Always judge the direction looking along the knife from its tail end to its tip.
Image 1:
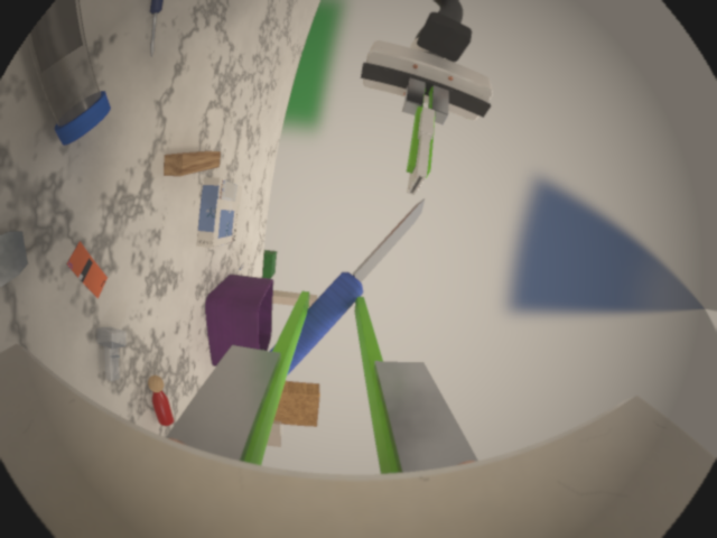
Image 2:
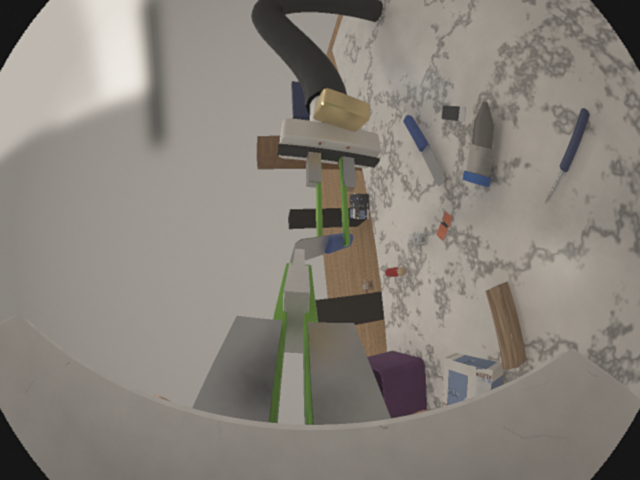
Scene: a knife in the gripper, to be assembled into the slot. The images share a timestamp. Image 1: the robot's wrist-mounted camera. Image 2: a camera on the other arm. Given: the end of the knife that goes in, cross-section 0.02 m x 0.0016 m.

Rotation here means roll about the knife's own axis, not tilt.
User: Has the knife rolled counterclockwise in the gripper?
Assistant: Yes
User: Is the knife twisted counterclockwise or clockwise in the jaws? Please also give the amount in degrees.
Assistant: Counterclockwise, 15°
